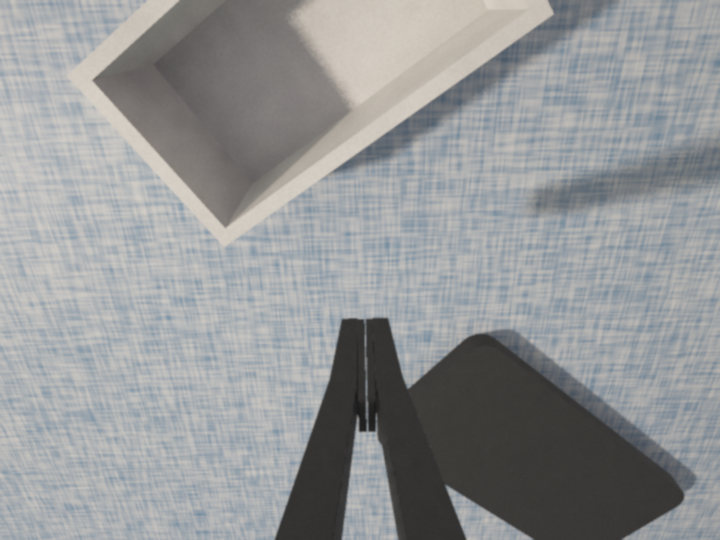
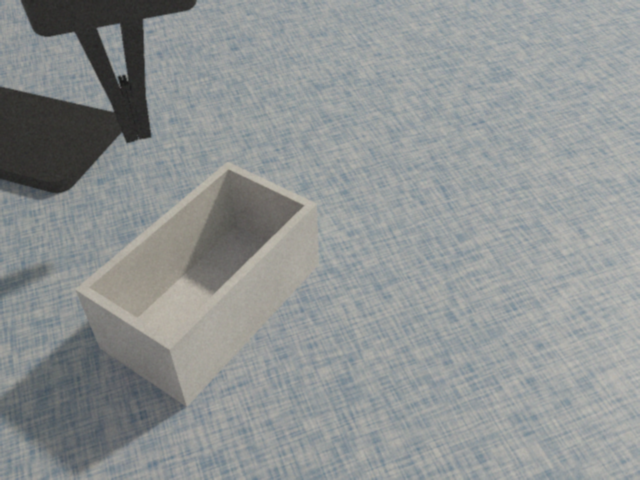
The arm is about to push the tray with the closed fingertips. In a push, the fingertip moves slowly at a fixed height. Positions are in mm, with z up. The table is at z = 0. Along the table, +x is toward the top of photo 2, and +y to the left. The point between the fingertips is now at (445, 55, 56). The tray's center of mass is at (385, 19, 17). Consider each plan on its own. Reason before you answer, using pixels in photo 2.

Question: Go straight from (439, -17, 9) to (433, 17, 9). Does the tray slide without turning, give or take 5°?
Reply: Center of mass: (209, 281)
Path: (290, 212) to (224, 221)
Looking along the push, its line passes 47 mm right of the center of mass.
Pushing on the right turns it counterclockwise.
Answer: No.

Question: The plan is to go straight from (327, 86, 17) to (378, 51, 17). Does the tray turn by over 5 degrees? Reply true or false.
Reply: Center of mass: (209, 281)
Path: (32, 391) to (137, 294)
Looking along the push, its line passes 23 mm left of the center of mass.
Pushing on the left turns it clockwise.
Answer: true
